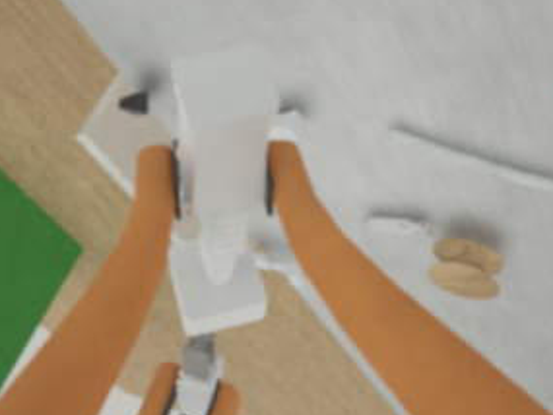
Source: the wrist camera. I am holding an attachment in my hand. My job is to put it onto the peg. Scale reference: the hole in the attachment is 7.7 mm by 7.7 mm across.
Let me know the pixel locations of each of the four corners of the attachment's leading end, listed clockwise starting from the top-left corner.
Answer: (168,264), (241,247), (265,318), (186,338)

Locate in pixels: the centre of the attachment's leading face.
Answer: (215,290)

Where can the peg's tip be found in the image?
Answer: (199,340)

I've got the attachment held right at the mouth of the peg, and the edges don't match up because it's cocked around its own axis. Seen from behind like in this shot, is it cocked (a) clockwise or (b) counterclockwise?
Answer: b

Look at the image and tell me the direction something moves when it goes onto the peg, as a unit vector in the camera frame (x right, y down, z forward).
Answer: [0.02, 0.69, 0.73]

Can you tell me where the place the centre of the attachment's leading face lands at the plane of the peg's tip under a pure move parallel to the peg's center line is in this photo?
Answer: (214,337)

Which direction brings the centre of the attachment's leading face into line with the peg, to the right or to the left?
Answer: left

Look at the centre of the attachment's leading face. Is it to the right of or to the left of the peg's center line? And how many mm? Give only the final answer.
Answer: 4.0 mm right

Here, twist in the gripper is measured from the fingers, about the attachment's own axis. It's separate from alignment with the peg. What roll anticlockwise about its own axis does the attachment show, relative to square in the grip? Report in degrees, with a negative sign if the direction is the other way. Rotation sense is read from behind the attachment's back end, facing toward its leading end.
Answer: 12

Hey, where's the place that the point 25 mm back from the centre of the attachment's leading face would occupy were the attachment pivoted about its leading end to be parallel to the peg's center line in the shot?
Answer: (217,235)

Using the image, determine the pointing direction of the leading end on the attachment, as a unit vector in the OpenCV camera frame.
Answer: [0.02, 0.69, 0.73]

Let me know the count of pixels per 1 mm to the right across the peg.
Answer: 3.8

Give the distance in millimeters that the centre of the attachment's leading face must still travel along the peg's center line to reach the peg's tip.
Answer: 27.9 mm

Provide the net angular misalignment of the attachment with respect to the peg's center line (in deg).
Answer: 0
